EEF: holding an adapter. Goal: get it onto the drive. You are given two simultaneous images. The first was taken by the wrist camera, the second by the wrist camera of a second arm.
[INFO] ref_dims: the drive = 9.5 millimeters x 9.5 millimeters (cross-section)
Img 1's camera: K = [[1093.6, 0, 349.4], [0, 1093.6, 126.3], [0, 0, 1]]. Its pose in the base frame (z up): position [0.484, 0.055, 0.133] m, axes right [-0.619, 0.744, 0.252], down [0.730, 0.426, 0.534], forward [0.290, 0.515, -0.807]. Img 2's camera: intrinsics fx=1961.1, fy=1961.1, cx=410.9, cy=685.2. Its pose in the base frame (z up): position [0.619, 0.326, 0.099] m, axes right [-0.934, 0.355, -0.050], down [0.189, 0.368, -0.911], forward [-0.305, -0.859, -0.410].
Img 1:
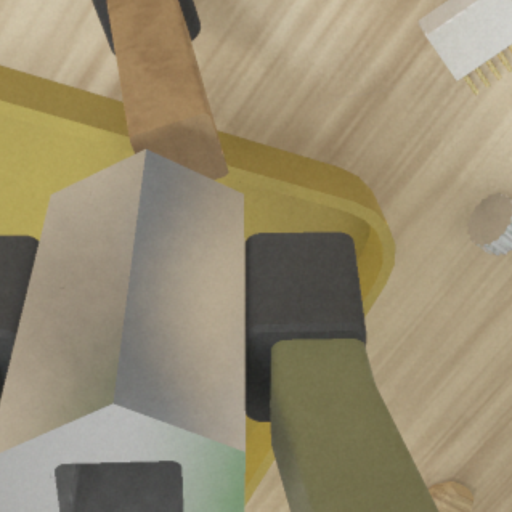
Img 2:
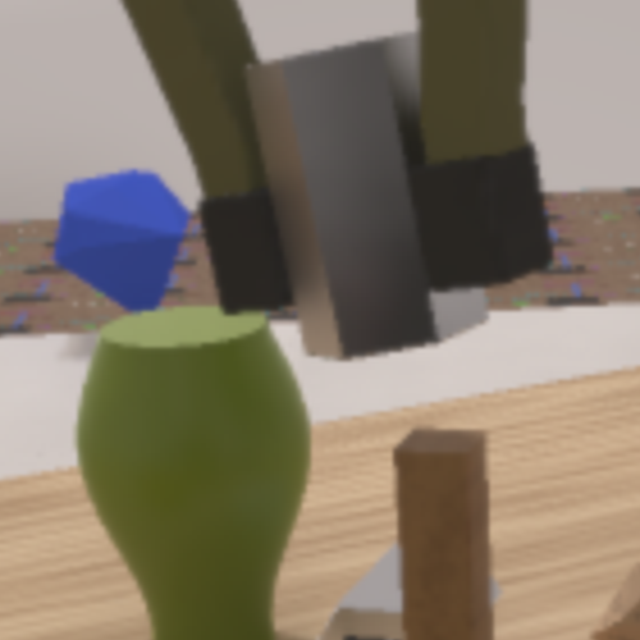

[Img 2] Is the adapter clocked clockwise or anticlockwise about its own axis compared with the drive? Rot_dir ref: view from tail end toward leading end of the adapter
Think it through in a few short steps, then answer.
Across its leading end, its midline runs from (332, 344) to (464, 332)
Matched to the drive, that would run from (322, 349) to (473, 327)
So it's rolled about 15° clockwise
=> Clockwise

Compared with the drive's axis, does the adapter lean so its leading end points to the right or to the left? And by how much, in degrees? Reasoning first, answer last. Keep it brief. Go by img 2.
Leading end at (396, 338)
30 mm back along its center line: (346, 85)
If it were straight, that would be at (383, 83)
The difference has a component of 37.0 px to the left
At about 8.62 px/mm, that's 37.0 / 8.62 = 4.3 mm
Its tail end leans asin(4.3 / 30) = 8° that way, so its leading end points to the right
=> Right, 8°

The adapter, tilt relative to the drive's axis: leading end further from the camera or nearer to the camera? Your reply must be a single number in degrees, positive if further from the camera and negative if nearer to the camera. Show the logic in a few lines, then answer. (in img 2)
If it were straight, the adapter would be seen about 76° from end-on
It's seen about 81° from end-on
Its tail end leans 81 - 76 = 5° further from the camera, so its leading end points nearer to the camera
=> -5

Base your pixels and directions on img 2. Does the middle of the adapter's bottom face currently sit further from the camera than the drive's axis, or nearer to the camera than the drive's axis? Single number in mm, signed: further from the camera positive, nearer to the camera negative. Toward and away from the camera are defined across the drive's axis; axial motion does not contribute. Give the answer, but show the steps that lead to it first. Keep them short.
Img 2: leading end at (396, 338), drive at (440, 440)
Img 1: leading end at (150, 236), drive at (180, 156)
Let g be the gap along the axis, d the offset away from img 2's camera, and s the offset to the right in img 2
s ≈ -4.7 mm
In img 2 it looks 12.5 mm out along the axis: 0.96 g + 0.29 d = 12.5
In img 1 it looks 7.6 mm out along the axis: 0.57 g - 0.75 d - 0.34 s = 7.6
Solving: g = 12.6 mm, d = 1.5 mm
=> 1.5
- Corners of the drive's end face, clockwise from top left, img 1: (128, 137), (208, 111), (229, 174), (153, 199)
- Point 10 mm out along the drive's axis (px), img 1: (191, 207)
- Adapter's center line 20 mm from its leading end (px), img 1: (135, 372)
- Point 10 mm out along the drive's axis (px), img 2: (436, 361)
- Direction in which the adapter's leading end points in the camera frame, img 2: [0.19, 0.93, 0.32]
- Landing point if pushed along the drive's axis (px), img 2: (402, 438)
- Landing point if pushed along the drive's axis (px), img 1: (139, 169)

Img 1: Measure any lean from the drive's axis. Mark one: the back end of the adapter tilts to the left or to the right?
left
